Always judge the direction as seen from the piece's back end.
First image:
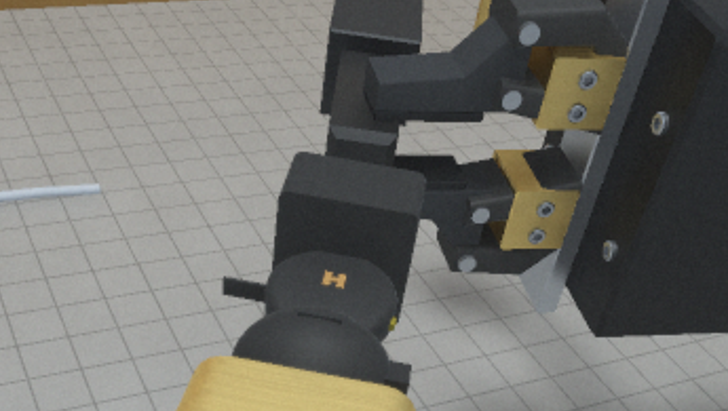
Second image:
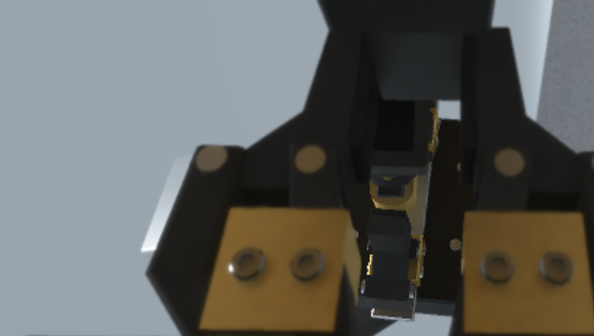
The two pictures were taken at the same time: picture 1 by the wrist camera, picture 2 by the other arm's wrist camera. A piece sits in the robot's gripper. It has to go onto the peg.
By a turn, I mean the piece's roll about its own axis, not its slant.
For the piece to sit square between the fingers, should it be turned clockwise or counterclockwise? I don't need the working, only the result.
Counterclockwise
